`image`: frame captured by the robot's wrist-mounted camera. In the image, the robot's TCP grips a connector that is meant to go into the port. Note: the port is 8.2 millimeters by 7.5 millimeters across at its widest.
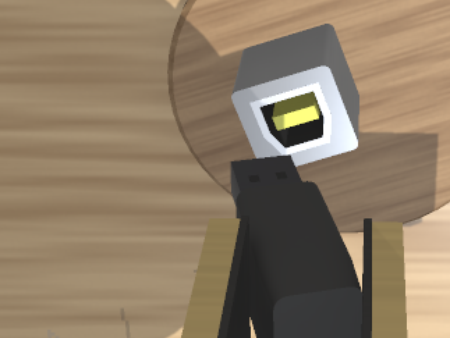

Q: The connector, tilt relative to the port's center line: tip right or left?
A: Left
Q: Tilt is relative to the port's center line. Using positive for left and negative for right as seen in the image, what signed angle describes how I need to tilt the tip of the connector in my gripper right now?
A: -15°
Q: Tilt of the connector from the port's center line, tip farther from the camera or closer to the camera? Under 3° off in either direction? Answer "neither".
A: Farther
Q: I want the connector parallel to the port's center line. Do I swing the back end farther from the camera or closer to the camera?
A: Farther
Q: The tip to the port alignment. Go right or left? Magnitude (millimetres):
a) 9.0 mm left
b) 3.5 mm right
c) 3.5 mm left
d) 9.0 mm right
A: b
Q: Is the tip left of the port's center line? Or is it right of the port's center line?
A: Left
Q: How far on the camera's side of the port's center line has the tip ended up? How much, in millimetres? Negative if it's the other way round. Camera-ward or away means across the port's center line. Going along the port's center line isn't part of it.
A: -2.3
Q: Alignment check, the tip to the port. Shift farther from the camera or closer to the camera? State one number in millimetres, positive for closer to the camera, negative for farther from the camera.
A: 2.3
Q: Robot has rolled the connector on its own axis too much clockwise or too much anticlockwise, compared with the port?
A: clockwise
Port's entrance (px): (295, 120)
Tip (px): (260, 182)
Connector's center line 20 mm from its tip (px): (290, 262)
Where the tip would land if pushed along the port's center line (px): (269, 131)
